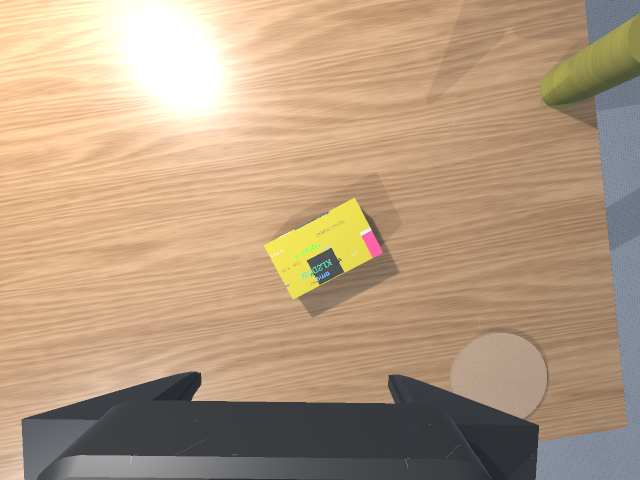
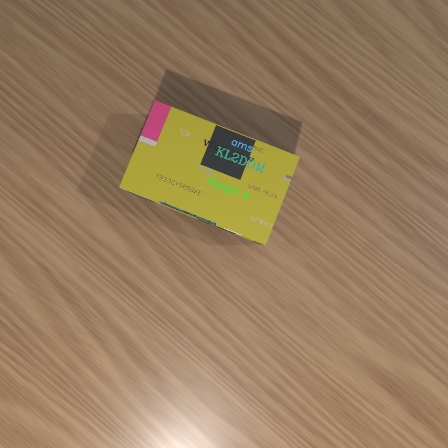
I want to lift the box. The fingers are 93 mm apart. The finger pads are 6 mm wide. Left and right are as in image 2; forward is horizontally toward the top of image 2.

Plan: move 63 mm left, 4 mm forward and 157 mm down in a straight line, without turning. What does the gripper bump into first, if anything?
The box
